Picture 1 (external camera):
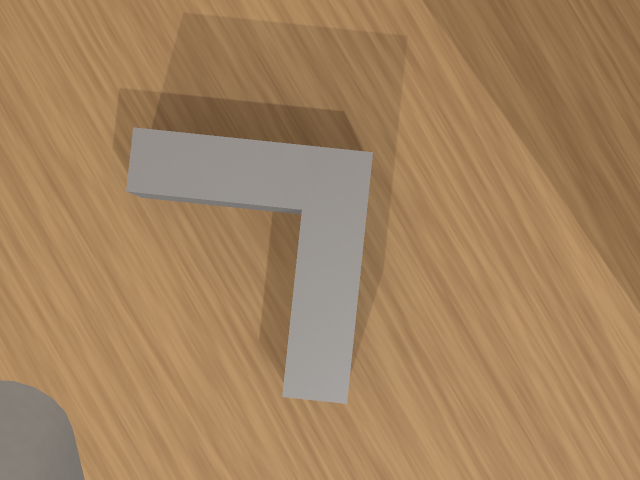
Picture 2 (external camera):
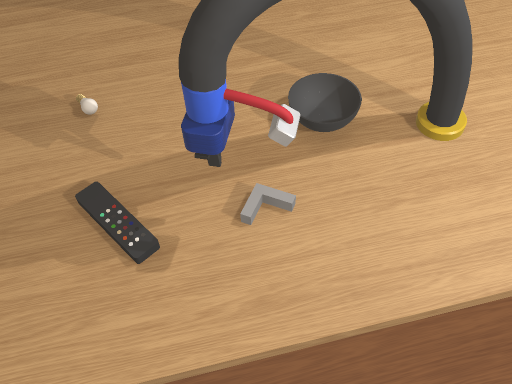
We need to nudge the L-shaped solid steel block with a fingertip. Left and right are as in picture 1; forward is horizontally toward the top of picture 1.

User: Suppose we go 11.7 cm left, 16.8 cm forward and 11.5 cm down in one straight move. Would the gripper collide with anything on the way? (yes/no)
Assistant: yes
